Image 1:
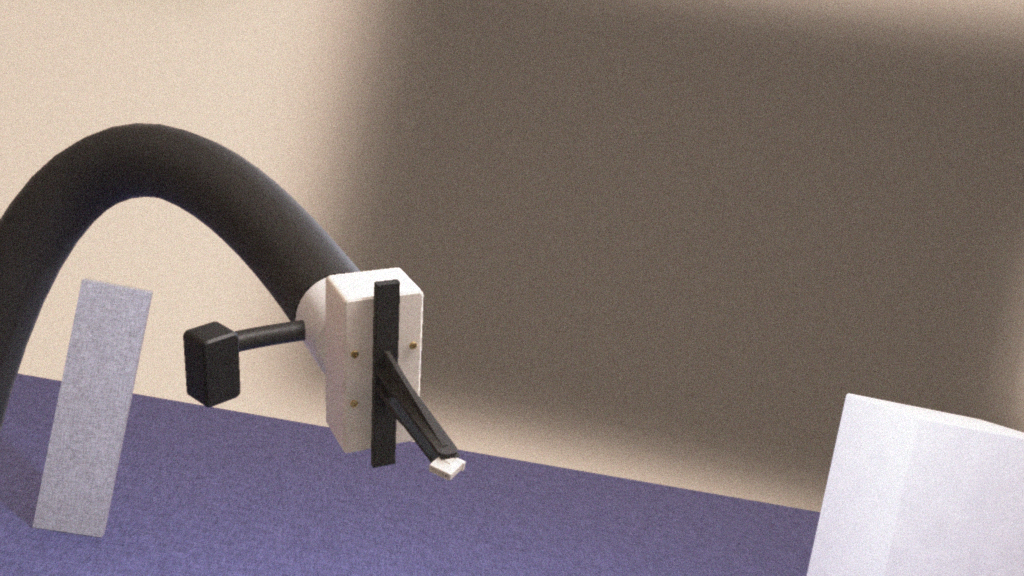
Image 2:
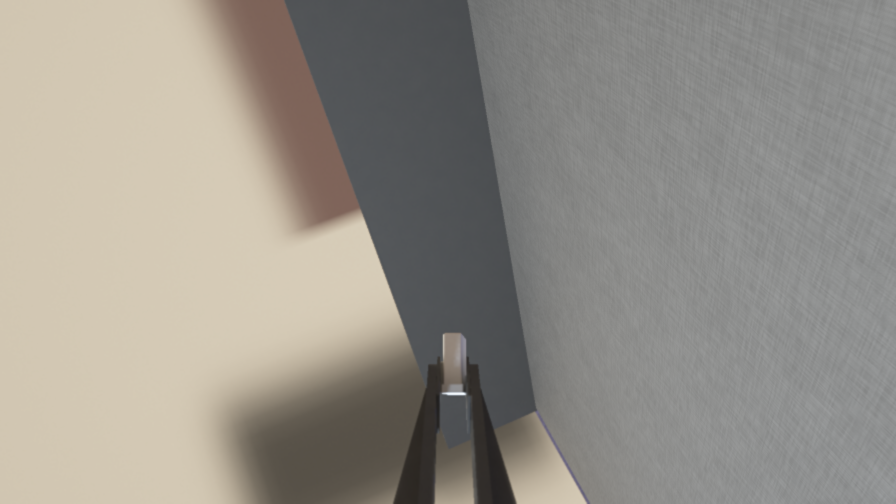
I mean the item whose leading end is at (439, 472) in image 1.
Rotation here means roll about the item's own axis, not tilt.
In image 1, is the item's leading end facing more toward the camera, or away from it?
Toward

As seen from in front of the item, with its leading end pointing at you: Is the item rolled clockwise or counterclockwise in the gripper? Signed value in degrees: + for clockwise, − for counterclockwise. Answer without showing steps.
+7

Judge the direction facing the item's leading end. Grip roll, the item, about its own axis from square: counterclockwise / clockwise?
Clockwise

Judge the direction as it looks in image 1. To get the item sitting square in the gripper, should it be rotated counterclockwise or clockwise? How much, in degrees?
Counterclockwise, 7°
